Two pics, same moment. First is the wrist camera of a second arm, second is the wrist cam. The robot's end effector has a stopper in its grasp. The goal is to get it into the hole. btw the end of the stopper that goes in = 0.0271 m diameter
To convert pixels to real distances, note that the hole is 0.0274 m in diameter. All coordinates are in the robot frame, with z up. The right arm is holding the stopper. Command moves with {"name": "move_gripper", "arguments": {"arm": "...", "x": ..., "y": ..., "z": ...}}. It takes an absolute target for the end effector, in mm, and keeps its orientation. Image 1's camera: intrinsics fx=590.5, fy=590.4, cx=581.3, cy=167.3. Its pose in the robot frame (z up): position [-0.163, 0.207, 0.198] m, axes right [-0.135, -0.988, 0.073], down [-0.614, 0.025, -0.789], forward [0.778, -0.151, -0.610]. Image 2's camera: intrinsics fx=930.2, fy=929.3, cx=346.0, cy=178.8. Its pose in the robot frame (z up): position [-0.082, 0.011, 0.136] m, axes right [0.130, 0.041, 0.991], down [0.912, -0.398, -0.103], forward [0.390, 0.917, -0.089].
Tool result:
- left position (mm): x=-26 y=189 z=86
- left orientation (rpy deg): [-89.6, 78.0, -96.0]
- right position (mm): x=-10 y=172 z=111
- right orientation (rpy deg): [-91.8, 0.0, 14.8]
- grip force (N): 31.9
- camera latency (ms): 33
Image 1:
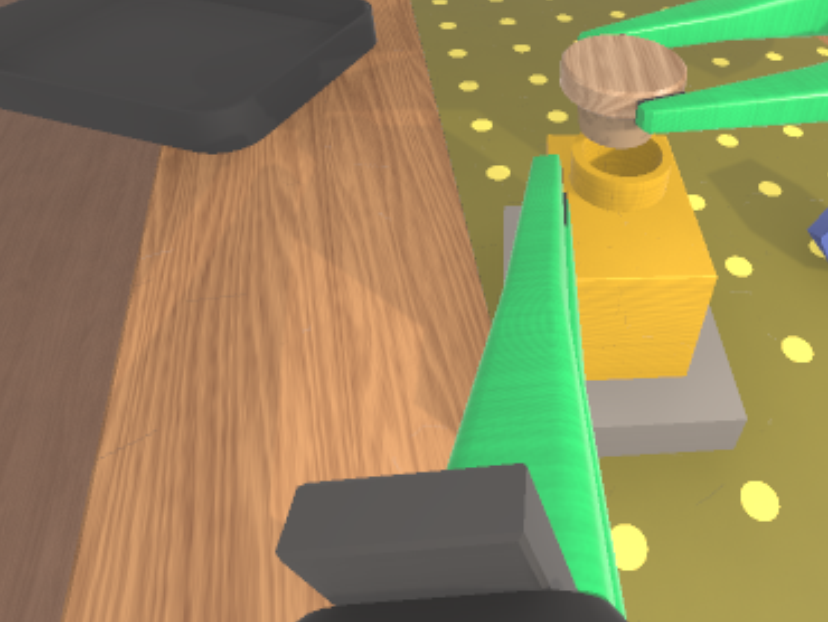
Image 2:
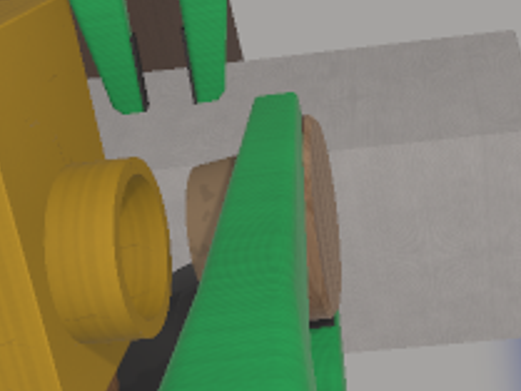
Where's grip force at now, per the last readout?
31.9 N
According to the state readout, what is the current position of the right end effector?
x=-10 y=172 z=111
